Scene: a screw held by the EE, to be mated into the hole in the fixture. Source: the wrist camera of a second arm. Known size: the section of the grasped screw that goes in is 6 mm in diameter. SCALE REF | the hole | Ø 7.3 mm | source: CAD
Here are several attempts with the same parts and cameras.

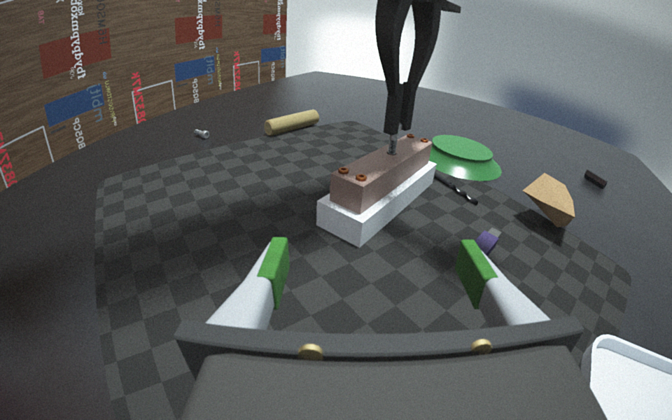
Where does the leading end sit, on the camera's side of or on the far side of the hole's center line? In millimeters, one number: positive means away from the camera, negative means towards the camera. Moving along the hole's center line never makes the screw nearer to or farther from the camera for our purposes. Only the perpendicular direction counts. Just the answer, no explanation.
0.0
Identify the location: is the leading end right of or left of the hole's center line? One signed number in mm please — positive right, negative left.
0.0
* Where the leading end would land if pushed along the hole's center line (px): (391, 153)
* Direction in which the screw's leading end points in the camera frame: [-0.05, 0.83, 0.55]

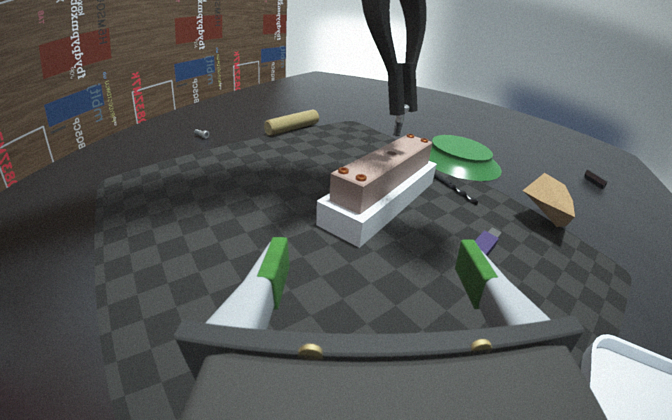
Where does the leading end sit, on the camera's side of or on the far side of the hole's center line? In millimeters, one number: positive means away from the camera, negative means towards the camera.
-1.3
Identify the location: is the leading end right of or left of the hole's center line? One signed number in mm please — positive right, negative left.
+1.6
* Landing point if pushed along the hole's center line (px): (393, 154)
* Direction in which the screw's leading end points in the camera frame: [-0.12, 0.82, 0.56]

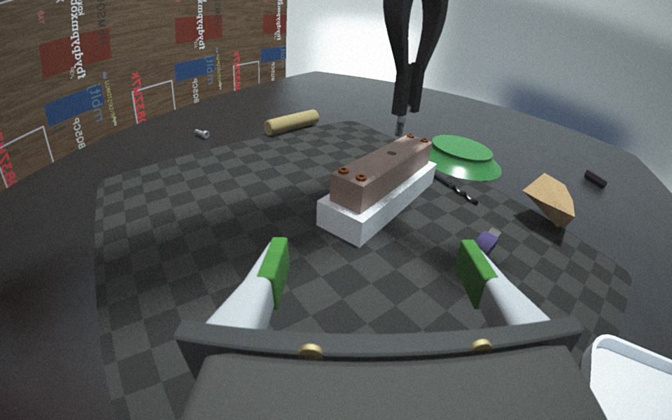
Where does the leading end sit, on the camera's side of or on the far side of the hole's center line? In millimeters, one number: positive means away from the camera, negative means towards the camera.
-2.3
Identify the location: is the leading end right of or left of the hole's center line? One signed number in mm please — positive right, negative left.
+2.8
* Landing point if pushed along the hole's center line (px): (395, 154)
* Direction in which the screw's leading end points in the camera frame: [-0.10, 0.80, 0.59]
